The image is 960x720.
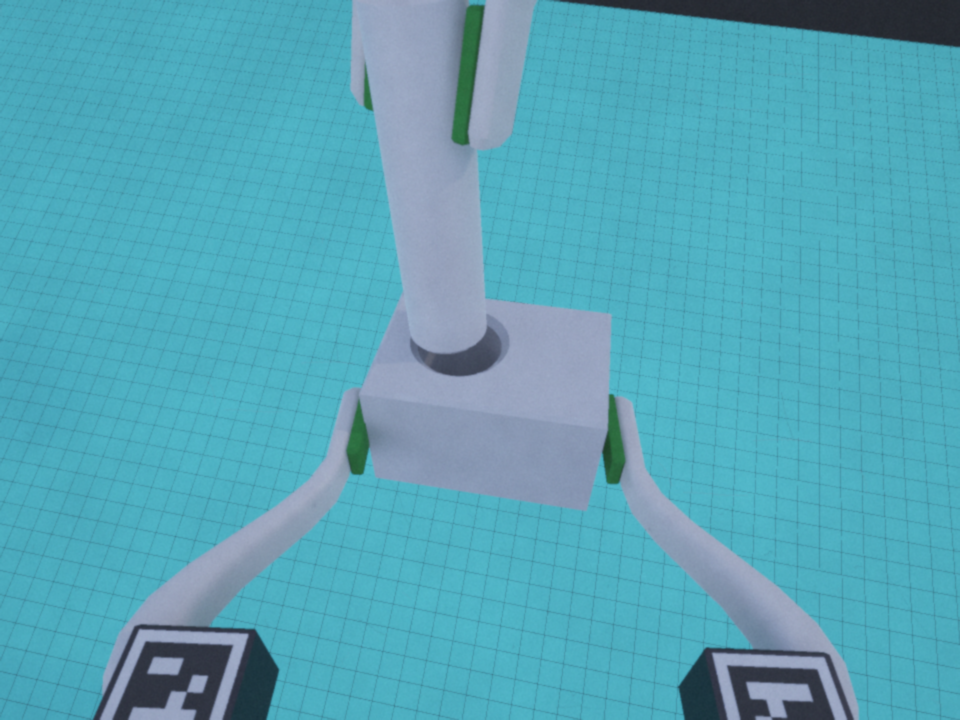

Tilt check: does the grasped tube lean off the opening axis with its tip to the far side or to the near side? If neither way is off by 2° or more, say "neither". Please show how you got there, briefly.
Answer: If it were straight, the grasped tube would be seen about 48° from end-on
It's seen about 51° from end-on
Its tail end leans 51 - 48 = 3° to the far side, so its tip points to the near side
Final answer: near side
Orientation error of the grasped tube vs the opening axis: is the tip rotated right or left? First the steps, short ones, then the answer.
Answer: Tip at [448, 331]
50 mm back along its center line: [419, 59]
If it were straight, that would be at [439, 65]
The difference has a component of 20.2 px left
At about 7.13 px/mm, that's 20.2 / 7.13 = 2.8 mm
Its tail end leans asin(2.8 / 50) = 3° that way, so its tip points right
Final answer: right
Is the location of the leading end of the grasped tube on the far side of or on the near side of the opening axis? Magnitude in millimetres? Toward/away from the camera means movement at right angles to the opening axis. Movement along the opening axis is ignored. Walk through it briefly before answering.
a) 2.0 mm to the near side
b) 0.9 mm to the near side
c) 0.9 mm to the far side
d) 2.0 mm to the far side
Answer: Tip at [448, 331], opening at [459, 340]
Gap along the axis ≈ 0.7 mm
Pushed straight in, it lands at [448, 334]
Its miss has a component of 6.8 px to the far side
Scale that way ≈ 3.45 px/mm
Offset = 6.8 / 3.45 = 2.0 mm
Final answer: d
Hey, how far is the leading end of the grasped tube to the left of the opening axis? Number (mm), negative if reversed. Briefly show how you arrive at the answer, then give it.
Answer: Tip at [448, 331], opening at [459, 340]
Gap along the axis ≈ 0.7 mm
Pushed straight in, it lands at [448, 334]
Its miss has a component of 10.8 px left
Scale that way ≈ 5.06 px/mm
Offset = 10.8 / 5.06 = 2.1 mm
Final answer: 2.1
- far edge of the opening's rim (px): [458, 313]
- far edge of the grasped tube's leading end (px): [448, 310]
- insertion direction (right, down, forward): [-0.01, 0.71, 0.71]
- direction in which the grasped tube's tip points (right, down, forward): [0.05, 0.74, 0.67]
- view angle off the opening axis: 47°
